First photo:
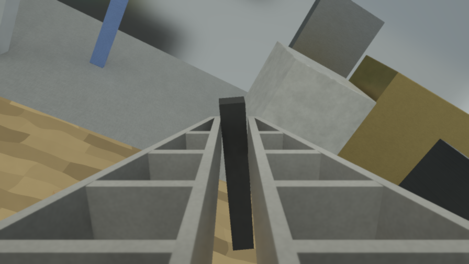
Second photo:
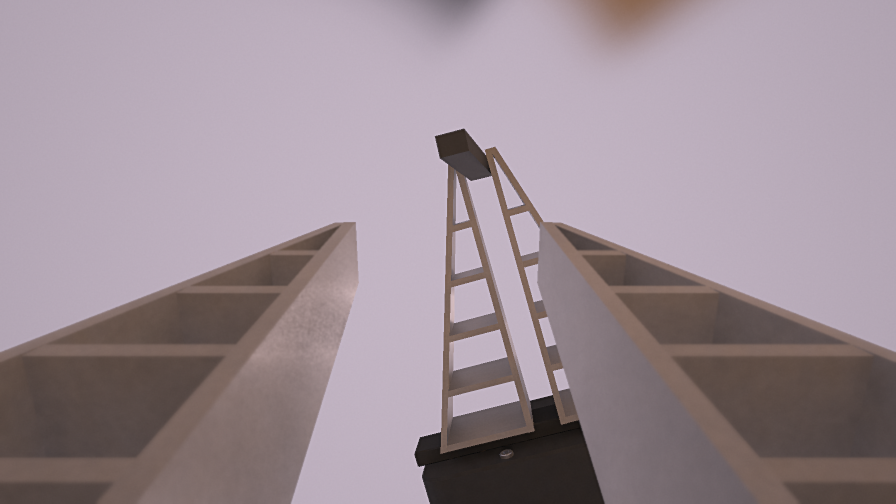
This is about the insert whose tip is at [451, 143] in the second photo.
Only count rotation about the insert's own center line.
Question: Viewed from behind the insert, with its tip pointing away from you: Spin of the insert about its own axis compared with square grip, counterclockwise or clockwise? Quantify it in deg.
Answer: counterclockwise, 2.8°
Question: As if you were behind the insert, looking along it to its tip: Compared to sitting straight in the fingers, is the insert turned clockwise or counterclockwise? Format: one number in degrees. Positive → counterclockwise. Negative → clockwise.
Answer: 2.8
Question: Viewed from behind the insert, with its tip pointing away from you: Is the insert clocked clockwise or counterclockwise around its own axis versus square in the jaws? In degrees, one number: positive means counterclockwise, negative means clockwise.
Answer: 2.8
